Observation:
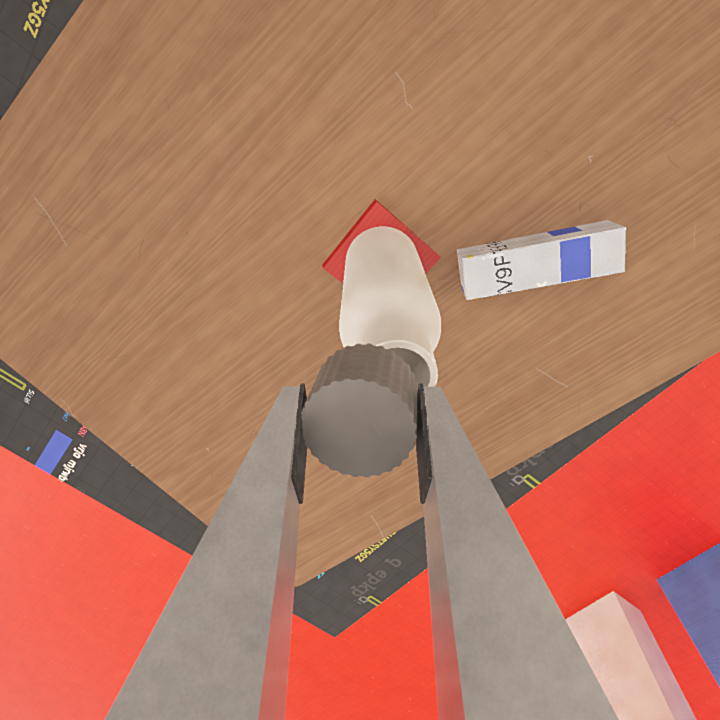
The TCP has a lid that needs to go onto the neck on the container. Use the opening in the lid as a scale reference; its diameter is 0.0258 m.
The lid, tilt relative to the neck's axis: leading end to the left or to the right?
right
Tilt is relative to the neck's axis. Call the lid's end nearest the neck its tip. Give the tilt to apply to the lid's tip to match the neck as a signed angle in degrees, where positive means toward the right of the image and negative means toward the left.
-7°
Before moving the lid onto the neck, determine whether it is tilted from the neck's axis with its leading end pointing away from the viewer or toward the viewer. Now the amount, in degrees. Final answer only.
4° away
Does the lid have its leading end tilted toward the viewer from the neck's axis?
no
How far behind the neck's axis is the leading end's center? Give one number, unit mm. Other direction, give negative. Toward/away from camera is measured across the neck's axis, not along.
0
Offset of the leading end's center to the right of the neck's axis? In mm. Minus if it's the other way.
-9
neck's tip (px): (396, 377)
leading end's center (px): (366, 389)
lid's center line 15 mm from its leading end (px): (360, 417)
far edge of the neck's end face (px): (398, 410)
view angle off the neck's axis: 32°
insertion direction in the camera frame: [0.00, -0.48, 0.88]
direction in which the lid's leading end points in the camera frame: [0.12, -0.42, 0.90]
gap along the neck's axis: 5 mm
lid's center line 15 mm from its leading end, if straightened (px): (367, 420)
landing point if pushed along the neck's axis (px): (366, 380)
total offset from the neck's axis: 9 mm
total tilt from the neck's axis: 8°
